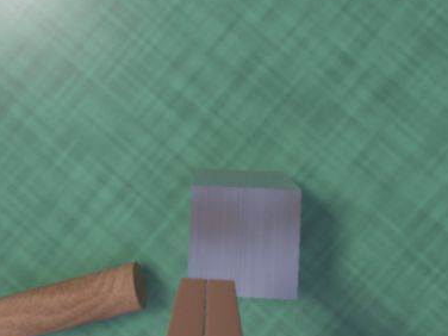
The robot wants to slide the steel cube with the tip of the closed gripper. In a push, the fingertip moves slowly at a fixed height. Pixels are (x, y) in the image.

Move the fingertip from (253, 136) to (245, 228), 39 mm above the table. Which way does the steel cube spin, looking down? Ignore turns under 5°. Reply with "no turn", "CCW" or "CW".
no turn
